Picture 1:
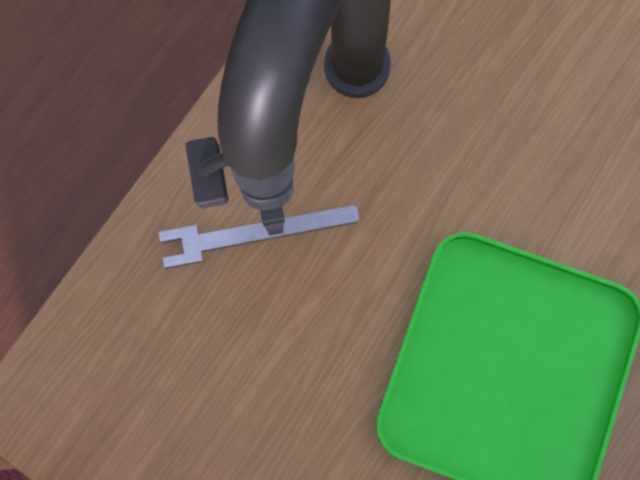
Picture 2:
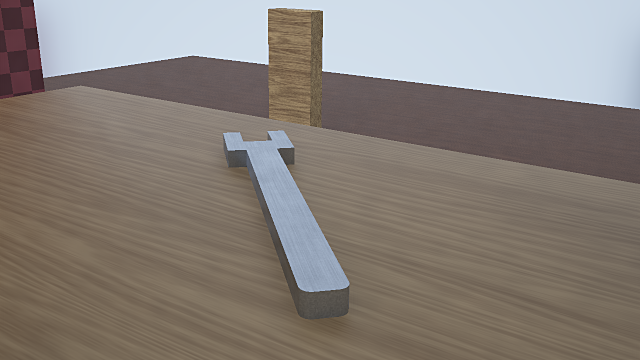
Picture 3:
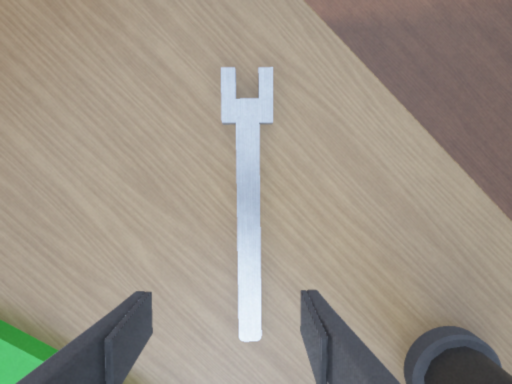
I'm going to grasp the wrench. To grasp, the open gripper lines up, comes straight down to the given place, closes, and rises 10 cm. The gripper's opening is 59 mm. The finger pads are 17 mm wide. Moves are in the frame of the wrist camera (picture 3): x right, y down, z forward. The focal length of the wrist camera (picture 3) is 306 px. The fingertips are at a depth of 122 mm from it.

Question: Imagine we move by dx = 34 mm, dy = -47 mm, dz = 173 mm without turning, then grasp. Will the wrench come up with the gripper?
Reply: No.

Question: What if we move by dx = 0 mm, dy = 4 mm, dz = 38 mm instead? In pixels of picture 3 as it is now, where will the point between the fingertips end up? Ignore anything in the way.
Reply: (233, 290)
